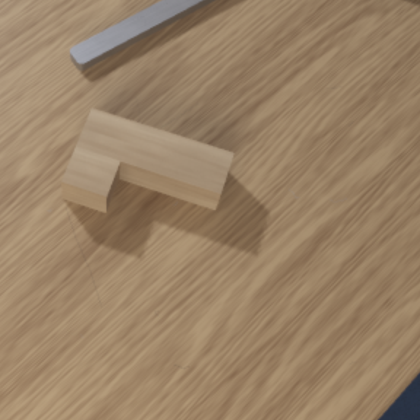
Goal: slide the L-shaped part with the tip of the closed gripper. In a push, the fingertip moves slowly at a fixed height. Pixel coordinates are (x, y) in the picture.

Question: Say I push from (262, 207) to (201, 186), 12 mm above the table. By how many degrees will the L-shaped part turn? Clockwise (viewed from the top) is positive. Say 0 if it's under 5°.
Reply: 0

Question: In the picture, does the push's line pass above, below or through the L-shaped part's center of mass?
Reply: Through it

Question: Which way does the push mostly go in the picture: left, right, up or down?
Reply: left
